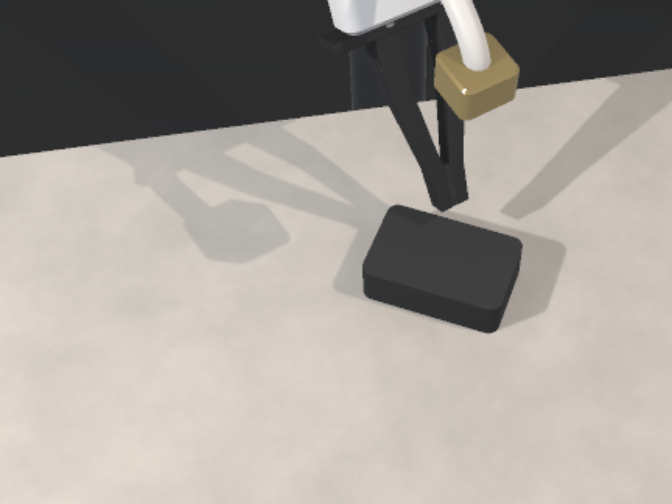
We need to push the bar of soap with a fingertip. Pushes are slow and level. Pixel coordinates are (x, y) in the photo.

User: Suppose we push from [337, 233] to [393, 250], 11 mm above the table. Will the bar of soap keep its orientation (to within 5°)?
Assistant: Yes.
